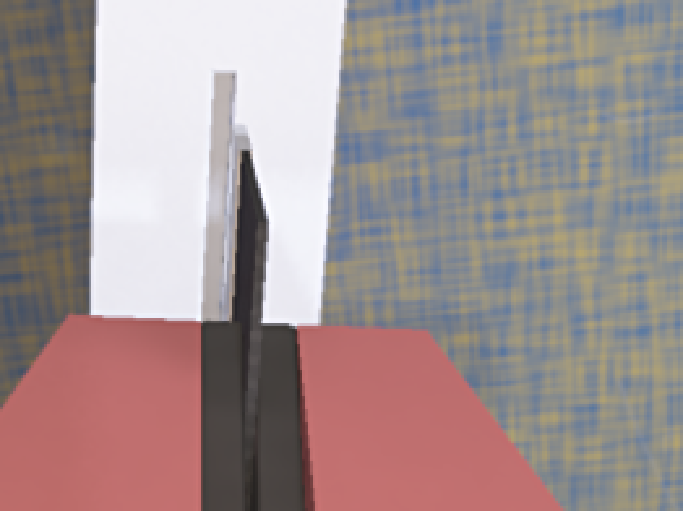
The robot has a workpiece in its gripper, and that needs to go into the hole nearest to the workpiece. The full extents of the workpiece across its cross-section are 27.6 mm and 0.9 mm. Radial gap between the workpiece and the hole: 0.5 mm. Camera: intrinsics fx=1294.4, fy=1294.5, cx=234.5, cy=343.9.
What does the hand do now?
It's lined up and straight, so push it straight in.
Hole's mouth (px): [215, 228]
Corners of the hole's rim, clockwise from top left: [213, 73], [234, 74], [217, 373], [197, 372]
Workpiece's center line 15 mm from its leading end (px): [236, 384]
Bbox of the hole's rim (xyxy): [197, 73, 234, 373]
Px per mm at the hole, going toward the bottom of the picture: 10.5
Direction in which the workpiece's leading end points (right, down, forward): [-0.04, -0.32, 0.95]

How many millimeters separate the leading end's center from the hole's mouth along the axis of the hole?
Hard to tell when looking along the axis: about 23 to 36 mm. A side view would settle it.
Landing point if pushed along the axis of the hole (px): [218, 224]
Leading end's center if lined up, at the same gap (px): [224, 317]
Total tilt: 0.1°
